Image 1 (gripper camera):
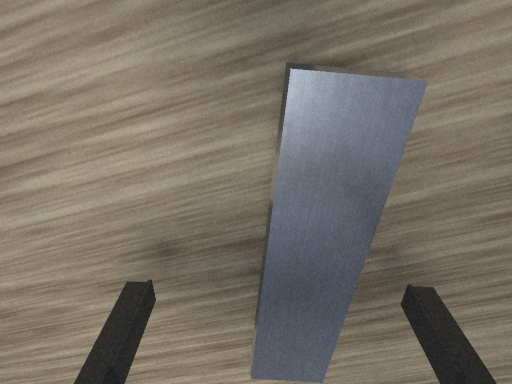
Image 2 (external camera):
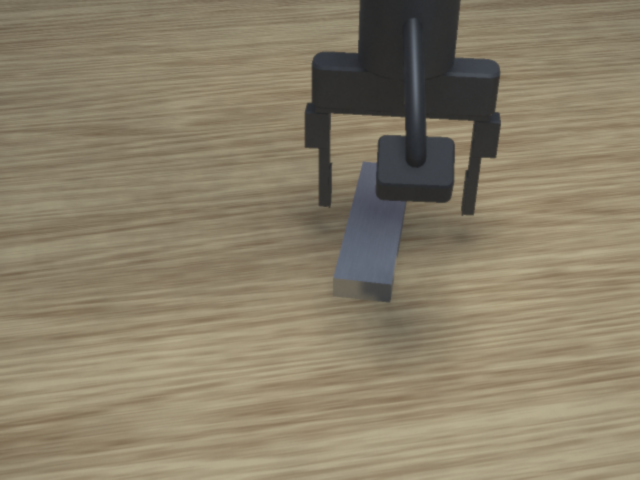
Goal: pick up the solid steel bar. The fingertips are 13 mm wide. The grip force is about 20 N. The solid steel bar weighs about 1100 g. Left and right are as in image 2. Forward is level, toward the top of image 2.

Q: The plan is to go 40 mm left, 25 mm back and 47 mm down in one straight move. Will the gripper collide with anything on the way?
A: Yes.
